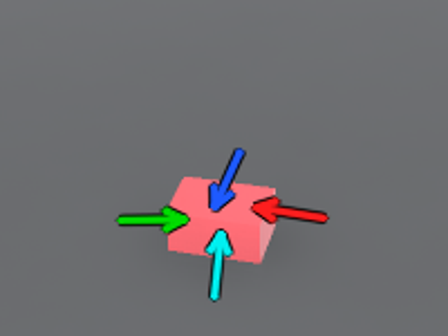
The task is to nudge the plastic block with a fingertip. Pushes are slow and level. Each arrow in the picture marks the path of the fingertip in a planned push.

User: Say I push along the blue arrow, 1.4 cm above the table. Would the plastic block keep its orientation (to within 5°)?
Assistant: No.
